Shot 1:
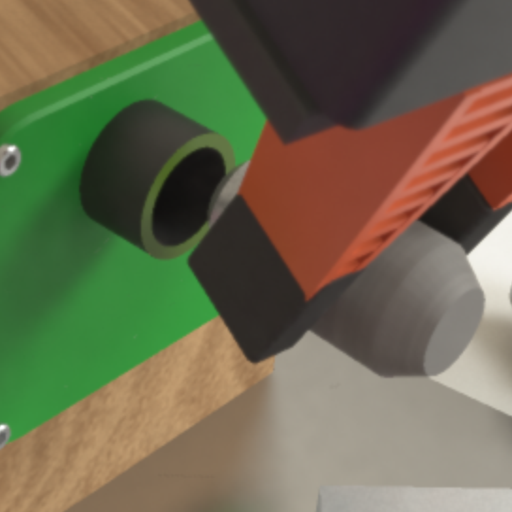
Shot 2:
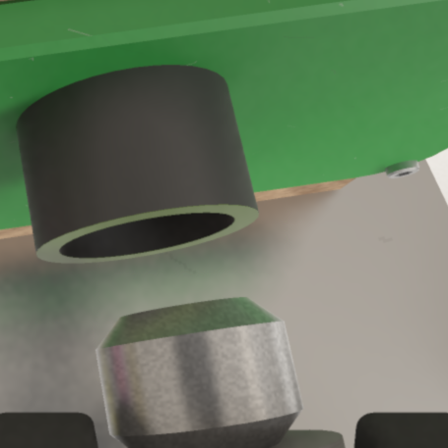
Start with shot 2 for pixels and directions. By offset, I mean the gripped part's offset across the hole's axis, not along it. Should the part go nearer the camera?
No
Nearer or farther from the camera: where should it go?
farther
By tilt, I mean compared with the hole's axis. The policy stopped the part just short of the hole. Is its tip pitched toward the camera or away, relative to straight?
Its tip is pitched toward the camera.
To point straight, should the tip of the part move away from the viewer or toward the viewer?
away
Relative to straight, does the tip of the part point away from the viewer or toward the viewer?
toward
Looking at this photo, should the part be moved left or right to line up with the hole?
It should be moved left.
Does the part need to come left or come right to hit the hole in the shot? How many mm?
Left, 2.3 mm
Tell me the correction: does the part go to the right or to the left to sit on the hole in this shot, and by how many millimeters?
To the left, 2.3 millimeters
